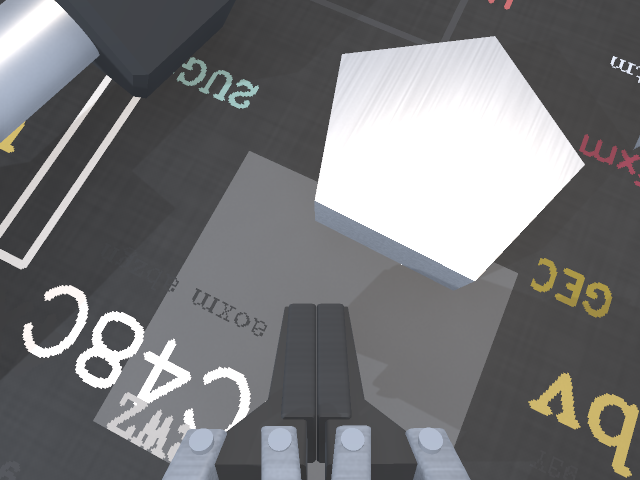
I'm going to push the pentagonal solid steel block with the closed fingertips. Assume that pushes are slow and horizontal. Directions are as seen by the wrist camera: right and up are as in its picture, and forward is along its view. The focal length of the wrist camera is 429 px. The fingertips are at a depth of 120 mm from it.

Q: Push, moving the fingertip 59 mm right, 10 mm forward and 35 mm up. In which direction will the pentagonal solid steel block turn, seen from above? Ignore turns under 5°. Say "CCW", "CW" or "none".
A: CCW

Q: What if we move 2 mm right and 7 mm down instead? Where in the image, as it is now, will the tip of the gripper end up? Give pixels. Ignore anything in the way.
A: (322, 354)

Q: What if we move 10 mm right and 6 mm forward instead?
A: (352, 324)

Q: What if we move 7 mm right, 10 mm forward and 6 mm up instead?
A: (338, 301)
